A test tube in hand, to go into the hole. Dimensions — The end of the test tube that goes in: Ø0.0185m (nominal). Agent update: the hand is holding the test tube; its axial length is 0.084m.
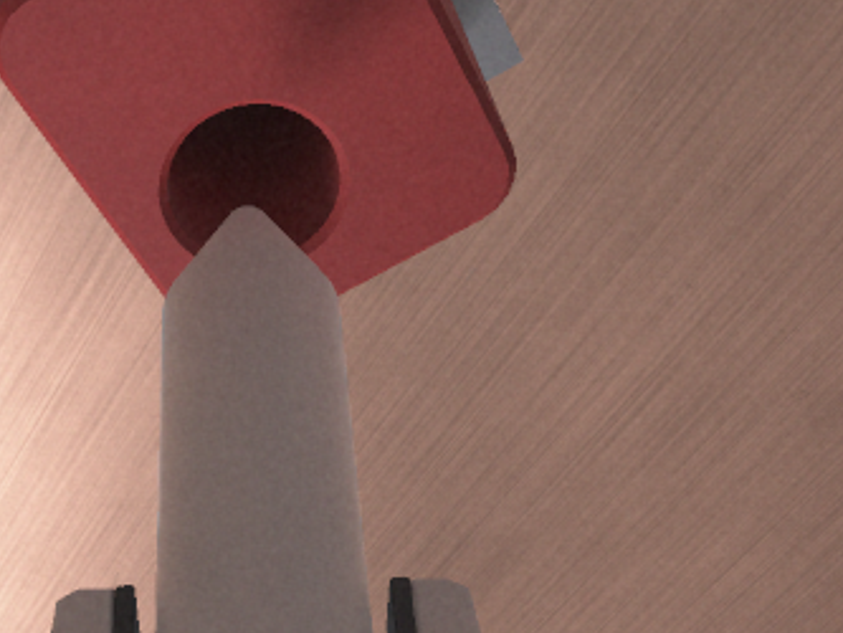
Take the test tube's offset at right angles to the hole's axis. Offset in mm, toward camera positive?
3 mm
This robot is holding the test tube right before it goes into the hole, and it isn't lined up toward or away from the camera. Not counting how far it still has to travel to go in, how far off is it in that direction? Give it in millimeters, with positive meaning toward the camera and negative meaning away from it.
+3 mm
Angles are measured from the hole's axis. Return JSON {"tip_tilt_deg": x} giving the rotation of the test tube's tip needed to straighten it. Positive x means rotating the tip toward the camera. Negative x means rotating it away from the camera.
{"tip_tilt_deg": -4}
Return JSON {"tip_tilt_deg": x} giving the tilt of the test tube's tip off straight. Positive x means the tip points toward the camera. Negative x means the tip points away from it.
{"tip_tilt_deg": 4}
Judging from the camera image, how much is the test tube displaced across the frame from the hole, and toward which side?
1 mm toward the left
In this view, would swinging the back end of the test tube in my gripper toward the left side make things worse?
Yes
